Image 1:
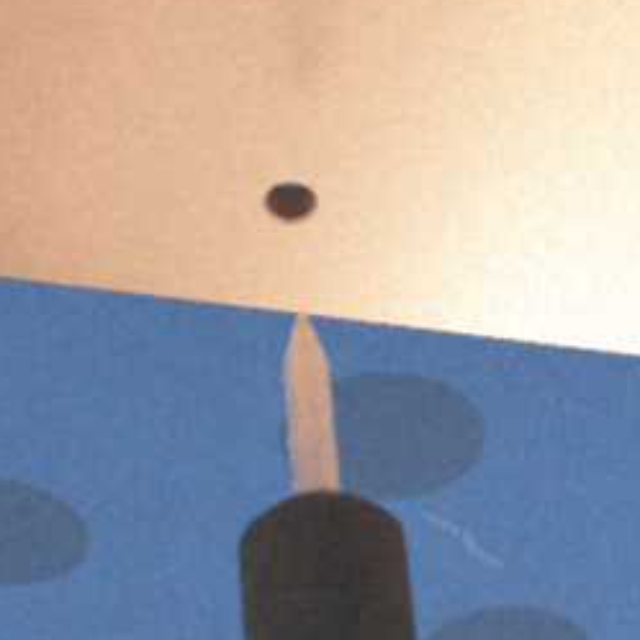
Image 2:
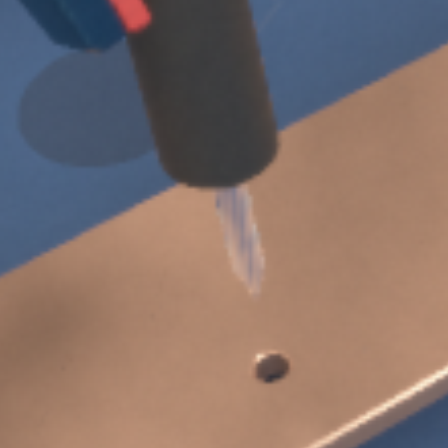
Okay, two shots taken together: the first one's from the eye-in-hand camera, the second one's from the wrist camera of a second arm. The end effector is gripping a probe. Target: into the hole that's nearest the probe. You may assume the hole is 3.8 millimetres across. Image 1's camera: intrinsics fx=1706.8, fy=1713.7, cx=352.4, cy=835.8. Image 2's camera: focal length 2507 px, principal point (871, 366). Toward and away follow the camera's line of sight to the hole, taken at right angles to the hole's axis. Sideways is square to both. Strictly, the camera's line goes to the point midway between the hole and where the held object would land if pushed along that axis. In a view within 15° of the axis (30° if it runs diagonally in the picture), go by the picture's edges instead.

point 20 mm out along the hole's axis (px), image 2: (230, 241)
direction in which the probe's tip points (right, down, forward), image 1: [-0.08, -0.90, 0.43]
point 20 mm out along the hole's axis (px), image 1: (290, 417)
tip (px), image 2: (256, 297)
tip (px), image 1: (301, 312)
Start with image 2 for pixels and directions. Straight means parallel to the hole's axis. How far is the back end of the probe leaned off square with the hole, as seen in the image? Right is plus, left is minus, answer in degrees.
3°
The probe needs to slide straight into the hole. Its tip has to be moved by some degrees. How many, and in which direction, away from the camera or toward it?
3 degrees, away from the camera.
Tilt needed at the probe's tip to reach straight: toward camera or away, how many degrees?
Away, 3°
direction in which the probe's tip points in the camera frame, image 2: [-0.01, 0.67, 0.74]
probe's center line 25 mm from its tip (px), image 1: (326, 597)
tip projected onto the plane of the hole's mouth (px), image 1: (301, 203)
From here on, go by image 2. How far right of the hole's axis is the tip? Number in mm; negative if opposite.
0.7
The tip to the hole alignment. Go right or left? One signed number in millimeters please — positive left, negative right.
0.7
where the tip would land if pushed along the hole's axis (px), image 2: (277, 361)
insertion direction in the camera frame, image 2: [0.01, 0.62, 0.78]
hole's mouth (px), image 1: (290, 203)
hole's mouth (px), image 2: (271, 366)
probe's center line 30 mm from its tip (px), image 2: (201, 75)
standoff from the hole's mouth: 10.6 mm
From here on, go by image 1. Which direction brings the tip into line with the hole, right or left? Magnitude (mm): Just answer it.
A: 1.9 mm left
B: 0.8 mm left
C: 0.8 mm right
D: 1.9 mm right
B
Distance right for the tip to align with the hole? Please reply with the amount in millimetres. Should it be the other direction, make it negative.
-0.8
